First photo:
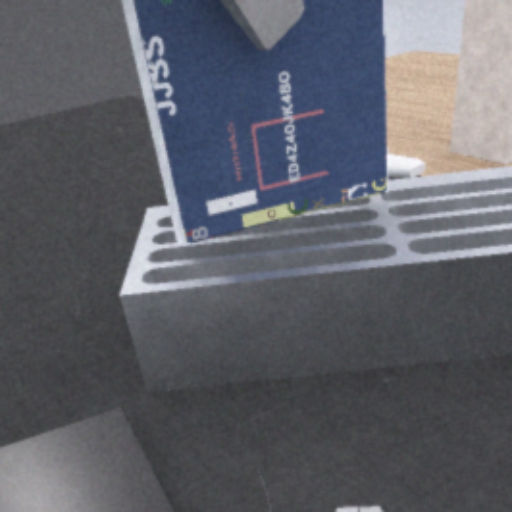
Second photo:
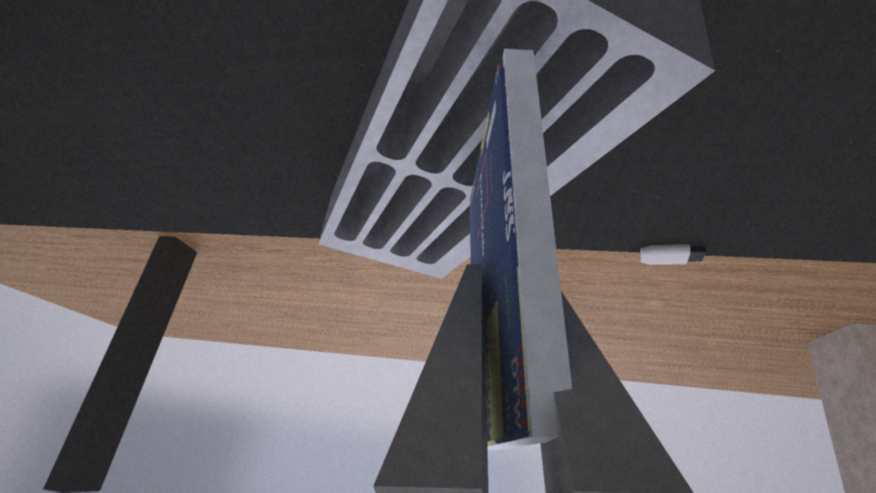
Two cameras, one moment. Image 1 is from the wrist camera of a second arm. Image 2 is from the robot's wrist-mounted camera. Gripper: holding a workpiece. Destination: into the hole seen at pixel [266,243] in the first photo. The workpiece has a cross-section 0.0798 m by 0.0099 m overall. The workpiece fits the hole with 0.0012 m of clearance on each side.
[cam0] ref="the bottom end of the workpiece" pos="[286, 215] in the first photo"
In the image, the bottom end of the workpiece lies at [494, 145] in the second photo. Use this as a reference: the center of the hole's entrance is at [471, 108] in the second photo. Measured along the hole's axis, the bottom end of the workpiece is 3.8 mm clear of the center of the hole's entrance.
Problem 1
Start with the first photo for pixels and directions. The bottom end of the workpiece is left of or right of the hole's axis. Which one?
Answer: Right
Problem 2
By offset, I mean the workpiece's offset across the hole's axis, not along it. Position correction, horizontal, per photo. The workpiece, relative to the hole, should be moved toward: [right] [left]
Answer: Left
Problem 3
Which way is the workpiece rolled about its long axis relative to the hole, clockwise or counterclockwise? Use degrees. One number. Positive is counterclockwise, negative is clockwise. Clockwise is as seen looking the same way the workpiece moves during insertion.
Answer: +21
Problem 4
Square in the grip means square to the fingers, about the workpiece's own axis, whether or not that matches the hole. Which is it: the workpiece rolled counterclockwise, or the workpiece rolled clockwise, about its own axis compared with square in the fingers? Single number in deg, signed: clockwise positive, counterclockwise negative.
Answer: +10
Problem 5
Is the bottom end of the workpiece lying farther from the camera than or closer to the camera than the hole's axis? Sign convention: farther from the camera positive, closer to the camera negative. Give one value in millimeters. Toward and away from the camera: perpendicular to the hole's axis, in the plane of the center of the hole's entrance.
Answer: +14
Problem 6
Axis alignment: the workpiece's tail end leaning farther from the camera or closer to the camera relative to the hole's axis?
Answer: Farther
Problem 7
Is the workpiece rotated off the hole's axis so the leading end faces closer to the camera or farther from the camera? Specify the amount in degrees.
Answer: Closer, 6 degrees
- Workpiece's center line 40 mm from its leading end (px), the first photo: [270, 80]
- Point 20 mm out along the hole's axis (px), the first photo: [259, 180]
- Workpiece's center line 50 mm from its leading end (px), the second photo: [501, 277]
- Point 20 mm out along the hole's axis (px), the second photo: [465, 156]
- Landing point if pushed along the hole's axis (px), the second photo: [495, 137]
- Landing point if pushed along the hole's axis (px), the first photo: [287, 226]
